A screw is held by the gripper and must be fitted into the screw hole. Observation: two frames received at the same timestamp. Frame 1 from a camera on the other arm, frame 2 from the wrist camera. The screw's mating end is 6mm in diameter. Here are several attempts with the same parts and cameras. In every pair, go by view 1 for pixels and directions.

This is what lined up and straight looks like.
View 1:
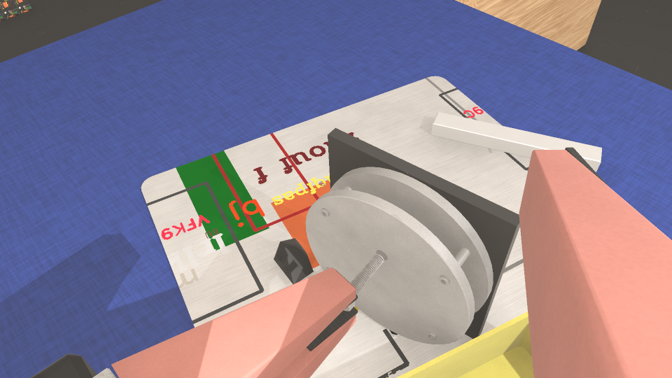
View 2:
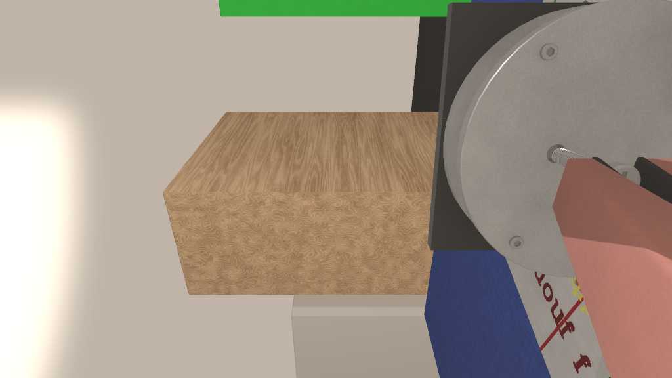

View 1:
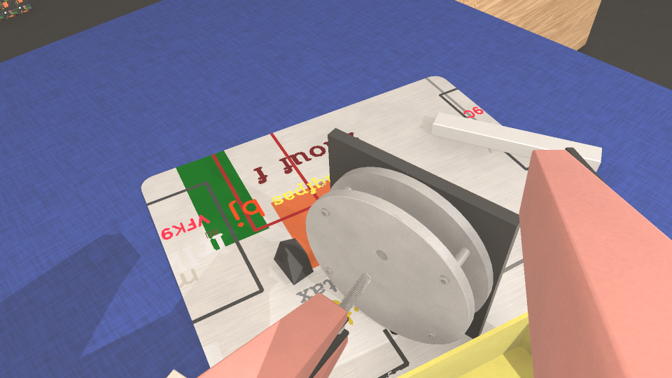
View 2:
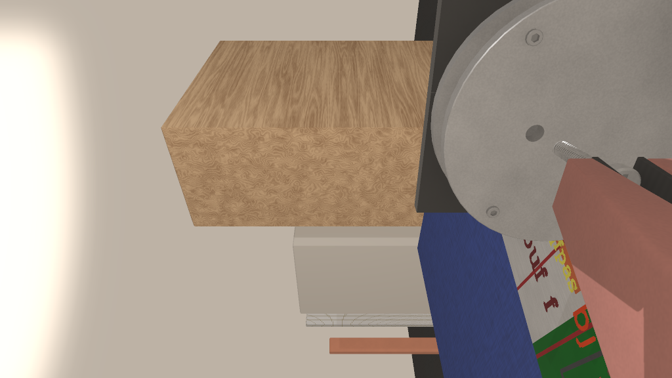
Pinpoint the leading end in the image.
(366, 276)
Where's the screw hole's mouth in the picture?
(381, 255)
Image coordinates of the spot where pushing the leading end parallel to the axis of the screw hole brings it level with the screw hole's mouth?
(381, 259)

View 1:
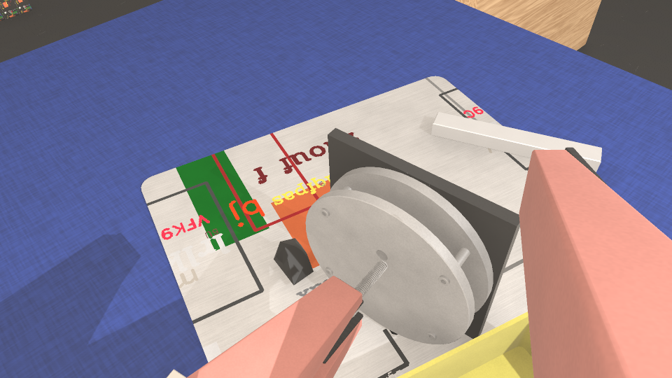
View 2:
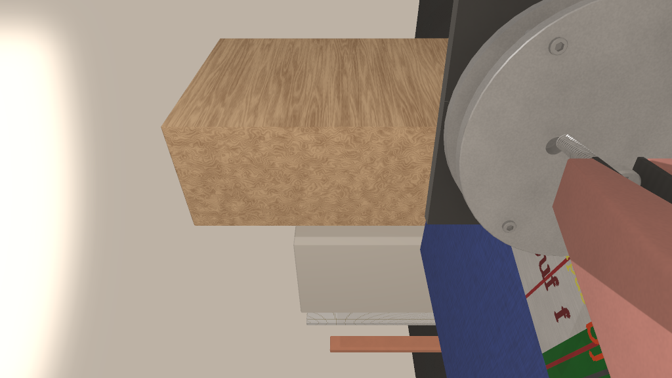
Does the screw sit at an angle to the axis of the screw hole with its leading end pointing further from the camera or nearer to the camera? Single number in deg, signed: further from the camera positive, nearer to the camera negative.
0
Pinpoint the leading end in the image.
(383, 264)
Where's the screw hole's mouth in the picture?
(381, 255)
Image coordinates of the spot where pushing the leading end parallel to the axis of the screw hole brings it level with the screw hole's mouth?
(387, 258)
